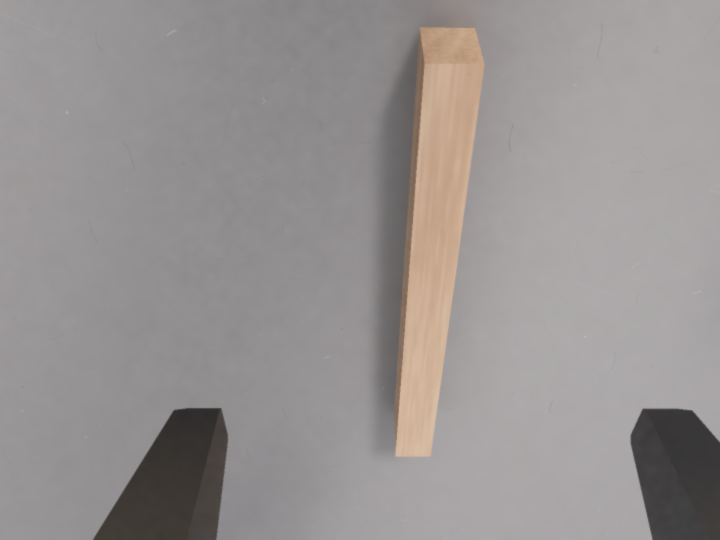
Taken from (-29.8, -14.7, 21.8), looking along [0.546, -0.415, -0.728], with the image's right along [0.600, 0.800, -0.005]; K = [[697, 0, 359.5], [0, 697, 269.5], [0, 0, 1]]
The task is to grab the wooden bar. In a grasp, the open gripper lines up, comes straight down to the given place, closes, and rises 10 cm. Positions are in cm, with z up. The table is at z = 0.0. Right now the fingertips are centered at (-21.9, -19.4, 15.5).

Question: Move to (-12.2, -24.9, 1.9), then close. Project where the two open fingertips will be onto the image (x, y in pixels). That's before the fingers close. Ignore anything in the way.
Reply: (343, 296) and (501, 296)

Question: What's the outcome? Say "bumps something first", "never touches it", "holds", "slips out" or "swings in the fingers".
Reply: holds
